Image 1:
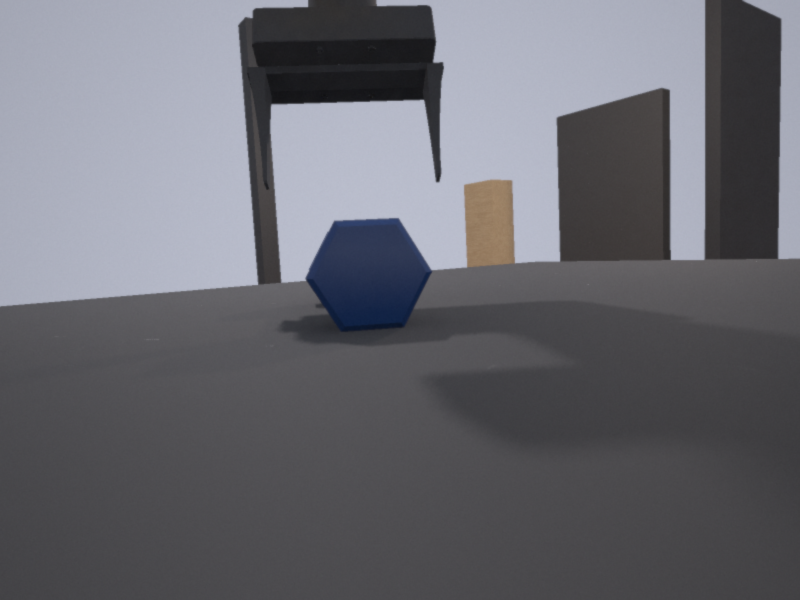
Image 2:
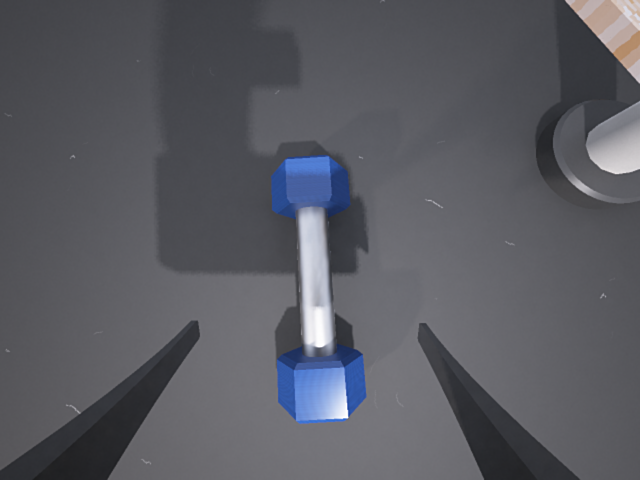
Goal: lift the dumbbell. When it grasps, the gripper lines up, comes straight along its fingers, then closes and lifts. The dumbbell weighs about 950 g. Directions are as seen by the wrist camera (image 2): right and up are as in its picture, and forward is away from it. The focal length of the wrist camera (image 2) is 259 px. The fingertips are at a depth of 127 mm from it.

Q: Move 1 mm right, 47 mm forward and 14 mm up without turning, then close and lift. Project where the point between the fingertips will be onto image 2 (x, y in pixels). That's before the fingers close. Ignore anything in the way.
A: (313, 283)

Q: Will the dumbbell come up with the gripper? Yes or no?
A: No
